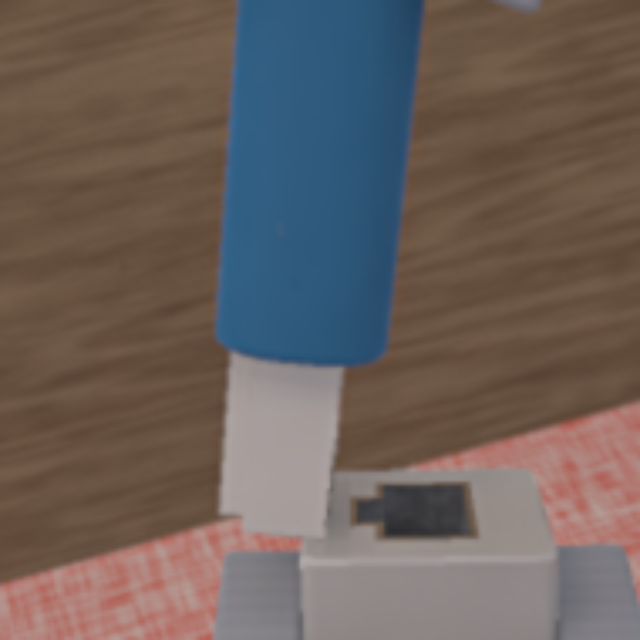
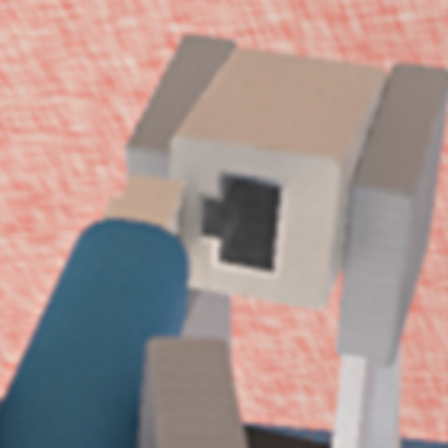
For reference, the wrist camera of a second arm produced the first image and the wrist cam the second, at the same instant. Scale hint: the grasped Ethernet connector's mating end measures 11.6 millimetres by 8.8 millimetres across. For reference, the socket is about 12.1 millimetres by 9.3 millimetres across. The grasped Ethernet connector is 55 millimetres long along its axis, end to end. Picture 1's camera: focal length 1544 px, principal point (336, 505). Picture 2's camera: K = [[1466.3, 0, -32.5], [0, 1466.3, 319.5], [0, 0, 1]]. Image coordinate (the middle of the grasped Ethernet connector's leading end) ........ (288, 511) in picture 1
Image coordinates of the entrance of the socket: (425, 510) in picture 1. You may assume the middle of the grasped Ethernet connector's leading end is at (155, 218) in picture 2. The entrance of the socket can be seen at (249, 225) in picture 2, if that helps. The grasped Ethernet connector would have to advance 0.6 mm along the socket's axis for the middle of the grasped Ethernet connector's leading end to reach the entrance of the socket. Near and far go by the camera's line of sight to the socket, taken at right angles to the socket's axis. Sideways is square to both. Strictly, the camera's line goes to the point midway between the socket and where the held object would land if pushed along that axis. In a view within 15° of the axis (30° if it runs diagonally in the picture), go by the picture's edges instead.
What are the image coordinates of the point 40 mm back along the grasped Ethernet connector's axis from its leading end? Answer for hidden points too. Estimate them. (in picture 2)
(80, 411)
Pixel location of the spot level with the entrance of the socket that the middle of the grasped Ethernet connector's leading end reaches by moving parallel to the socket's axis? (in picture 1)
(288, 517)
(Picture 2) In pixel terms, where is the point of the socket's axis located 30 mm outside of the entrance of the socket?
(174, 362)
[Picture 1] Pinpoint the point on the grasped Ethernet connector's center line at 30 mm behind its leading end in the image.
(320, 148)
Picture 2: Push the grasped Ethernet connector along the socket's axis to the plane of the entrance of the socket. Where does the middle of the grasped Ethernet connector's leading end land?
(156, 216)
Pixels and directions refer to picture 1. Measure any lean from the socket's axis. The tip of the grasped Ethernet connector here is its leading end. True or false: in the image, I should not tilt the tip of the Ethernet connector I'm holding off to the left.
True
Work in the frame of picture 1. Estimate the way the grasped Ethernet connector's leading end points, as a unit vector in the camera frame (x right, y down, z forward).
[-0.09, 0.93, 0.35]
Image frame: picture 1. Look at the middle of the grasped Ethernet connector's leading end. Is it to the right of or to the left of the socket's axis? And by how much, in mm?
left, 11.5 mm
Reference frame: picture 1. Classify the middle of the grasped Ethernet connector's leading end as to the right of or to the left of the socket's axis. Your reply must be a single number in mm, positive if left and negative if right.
11.5
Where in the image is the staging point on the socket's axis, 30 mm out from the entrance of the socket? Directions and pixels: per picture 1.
(422, 148)
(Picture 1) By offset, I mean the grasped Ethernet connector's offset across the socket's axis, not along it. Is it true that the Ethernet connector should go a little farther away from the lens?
Yes
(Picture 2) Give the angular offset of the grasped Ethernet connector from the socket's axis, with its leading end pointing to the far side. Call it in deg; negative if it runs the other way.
3
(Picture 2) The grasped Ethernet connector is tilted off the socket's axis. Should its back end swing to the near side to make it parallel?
no
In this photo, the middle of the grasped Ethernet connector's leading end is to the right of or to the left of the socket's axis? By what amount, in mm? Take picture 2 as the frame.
left, 10.1 mm
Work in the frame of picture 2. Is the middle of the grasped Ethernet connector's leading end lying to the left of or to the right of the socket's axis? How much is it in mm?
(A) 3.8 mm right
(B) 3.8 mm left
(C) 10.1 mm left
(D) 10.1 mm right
C
